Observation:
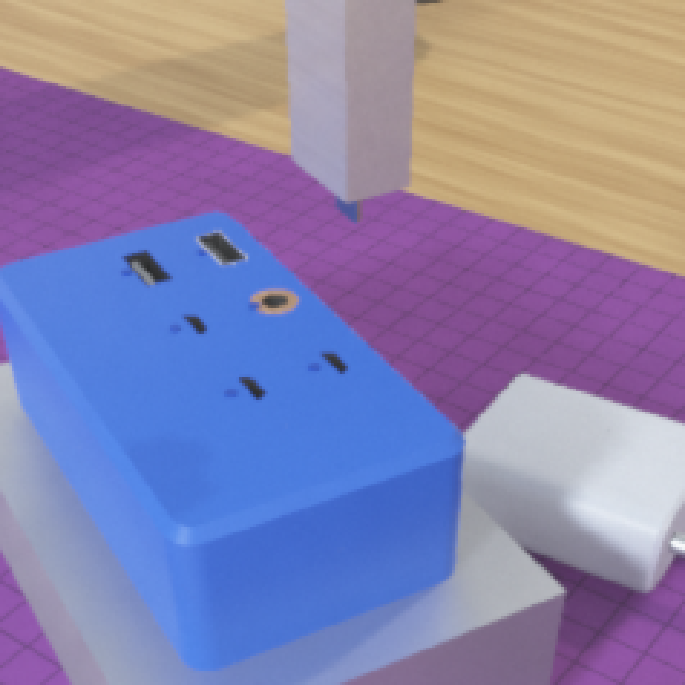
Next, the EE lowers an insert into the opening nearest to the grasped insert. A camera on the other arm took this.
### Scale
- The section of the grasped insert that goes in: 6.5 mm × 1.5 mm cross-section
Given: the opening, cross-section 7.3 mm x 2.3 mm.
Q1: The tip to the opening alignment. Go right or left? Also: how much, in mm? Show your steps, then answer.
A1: Tip at (349, 214), opening at (335, 361)
Gap along the axis ≈ 25.7 mm
Pushed straight in, it lands at (350, 368)
Its miss has a component of 14.2 px right
Scale that way ≈ 6.11 px/mm
Offset = 14.2 / 6.11 = 2.3 mm
Final answer: left, 2.3 mm

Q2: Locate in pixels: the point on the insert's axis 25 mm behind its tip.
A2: (349, 28)

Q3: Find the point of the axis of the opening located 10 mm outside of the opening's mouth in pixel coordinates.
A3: (335, 306)
